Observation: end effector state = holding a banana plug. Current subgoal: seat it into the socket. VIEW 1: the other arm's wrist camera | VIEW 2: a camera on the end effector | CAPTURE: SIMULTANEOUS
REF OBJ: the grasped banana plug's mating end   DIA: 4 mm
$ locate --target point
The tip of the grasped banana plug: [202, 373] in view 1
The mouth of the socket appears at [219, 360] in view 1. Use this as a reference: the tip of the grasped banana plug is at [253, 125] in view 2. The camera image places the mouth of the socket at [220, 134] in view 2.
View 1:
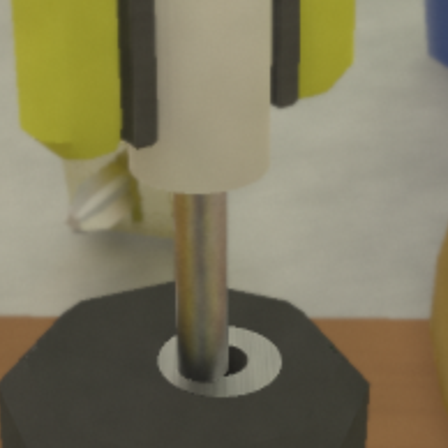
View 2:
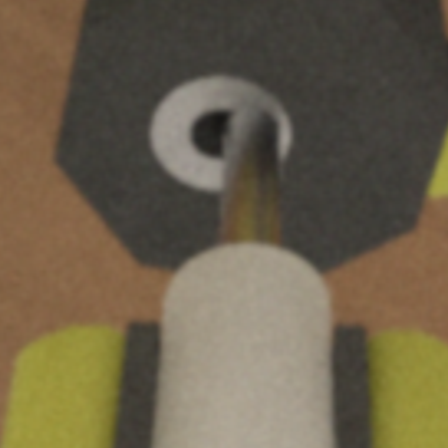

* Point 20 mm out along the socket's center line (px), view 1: [222, 130]
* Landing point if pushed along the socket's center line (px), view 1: [202, 375]
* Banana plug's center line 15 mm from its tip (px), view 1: [200, 200]
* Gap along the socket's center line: 0 mm
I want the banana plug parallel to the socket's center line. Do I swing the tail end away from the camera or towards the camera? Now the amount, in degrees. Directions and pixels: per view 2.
1° towards
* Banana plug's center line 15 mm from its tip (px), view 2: [248, 274]
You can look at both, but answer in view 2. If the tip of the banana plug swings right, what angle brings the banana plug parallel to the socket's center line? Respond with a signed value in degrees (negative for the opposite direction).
0
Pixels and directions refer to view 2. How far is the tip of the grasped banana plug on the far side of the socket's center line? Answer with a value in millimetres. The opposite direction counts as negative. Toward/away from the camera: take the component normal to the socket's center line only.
-1
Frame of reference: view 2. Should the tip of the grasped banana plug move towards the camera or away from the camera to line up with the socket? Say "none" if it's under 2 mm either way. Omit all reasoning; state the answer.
none
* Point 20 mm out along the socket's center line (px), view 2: [208, 334]
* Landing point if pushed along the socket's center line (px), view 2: [253, 124]
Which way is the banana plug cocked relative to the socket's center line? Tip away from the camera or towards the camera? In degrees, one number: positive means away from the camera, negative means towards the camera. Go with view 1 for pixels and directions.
-1
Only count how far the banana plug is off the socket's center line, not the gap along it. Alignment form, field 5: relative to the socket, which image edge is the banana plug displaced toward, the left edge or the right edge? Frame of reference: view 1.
Left edge
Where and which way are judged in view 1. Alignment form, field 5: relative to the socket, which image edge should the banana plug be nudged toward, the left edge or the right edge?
Right edge
